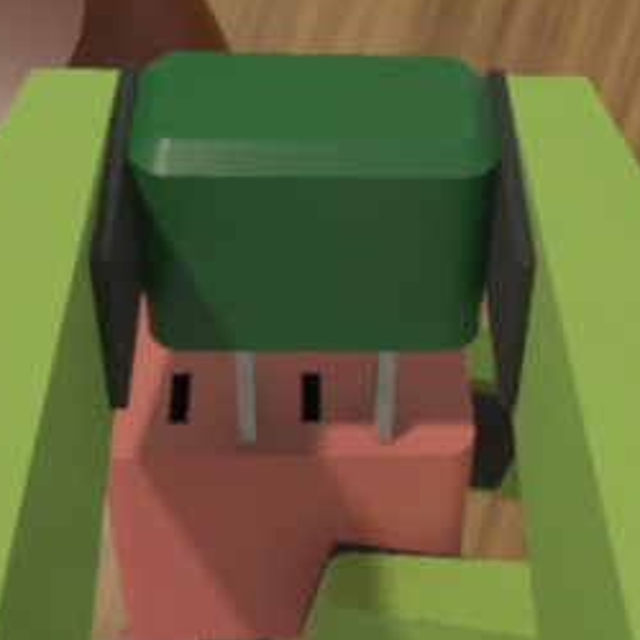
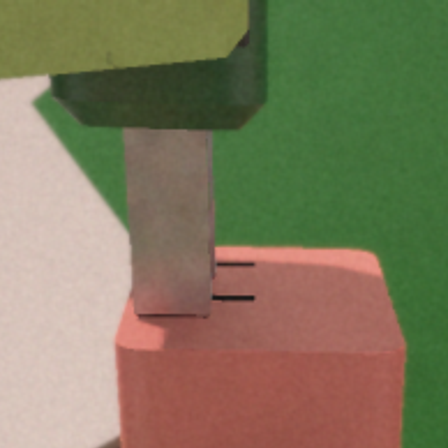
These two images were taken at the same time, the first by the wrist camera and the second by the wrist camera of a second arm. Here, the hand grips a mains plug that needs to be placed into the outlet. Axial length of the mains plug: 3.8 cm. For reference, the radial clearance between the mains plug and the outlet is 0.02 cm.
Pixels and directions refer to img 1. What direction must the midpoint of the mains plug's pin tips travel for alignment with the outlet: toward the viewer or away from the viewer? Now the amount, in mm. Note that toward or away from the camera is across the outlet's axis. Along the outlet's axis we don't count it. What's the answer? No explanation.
3.6 mm away

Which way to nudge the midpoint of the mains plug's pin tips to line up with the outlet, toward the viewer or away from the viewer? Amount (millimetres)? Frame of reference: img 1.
3.6 mm away

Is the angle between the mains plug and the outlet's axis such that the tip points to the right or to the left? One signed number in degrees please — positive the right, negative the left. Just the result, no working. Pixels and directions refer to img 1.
0

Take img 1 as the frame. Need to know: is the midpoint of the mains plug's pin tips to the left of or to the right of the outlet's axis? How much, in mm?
6.7 mm right
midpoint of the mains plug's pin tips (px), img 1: [316, 420]
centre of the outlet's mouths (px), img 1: [245, 397]
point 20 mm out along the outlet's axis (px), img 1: [237, 240]
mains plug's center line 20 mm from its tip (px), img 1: [315, 264]
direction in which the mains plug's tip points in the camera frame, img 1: [-0.07, 0.72, 0.69]
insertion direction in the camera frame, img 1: [-0.07, 0.72, 0.69]
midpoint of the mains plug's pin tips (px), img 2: [177, 296]
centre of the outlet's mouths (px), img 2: [217, 280]
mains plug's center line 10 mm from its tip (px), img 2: [172, 174]
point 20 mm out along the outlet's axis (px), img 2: [212, 36]
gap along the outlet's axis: 0.1 mm
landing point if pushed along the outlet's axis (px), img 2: [177, 298]
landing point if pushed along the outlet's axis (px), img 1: [316, 421]
